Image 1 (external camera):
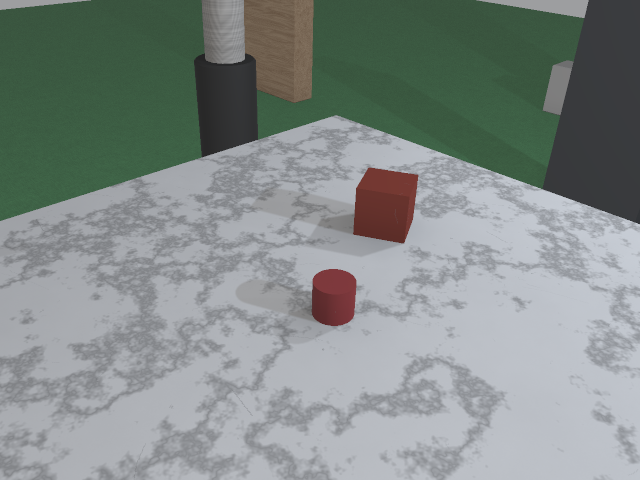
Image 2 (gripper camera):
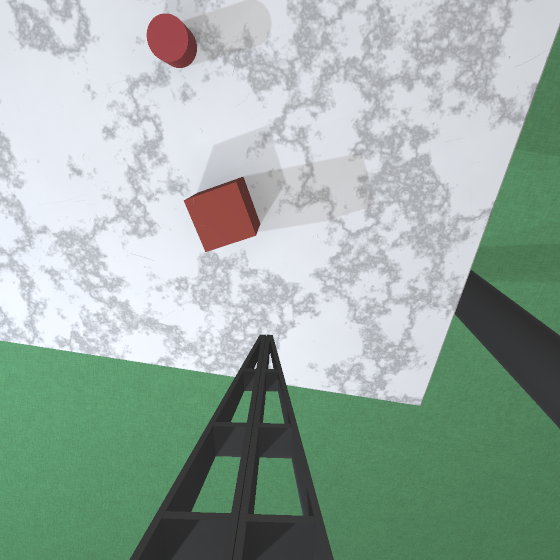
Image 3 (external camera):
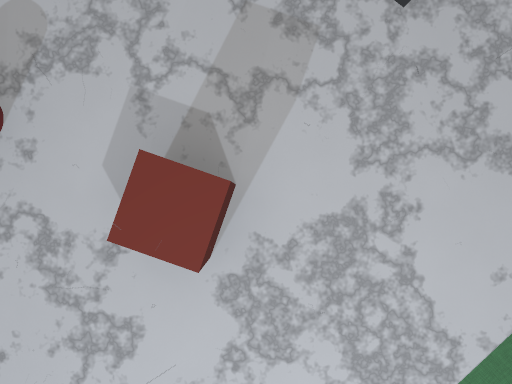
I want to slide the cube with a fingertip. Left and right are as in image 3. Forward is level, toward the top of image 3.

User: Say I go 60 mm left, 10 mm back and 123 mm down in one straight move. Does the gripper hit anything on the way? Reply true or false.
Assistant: false
